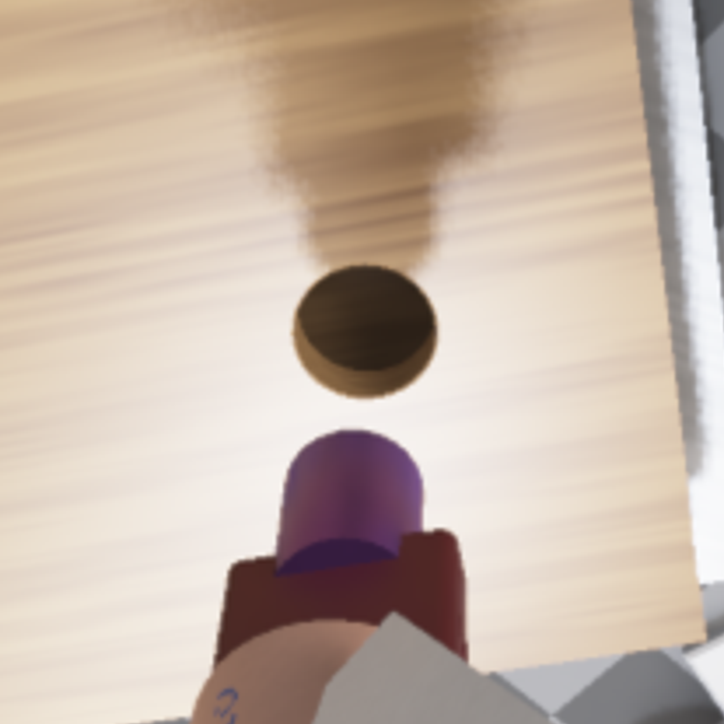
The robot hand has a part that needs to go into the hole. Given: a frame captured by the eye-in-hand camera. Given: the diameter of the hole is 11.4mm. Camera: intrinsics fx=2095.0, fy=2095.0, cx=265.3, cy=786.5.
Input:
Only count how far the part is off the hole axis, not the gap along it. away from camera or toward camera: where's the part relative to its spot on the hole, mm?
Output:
away from camera, 3 mm
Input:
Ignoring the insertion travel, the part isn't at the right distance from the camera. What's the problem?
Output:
It's too far from the camera.
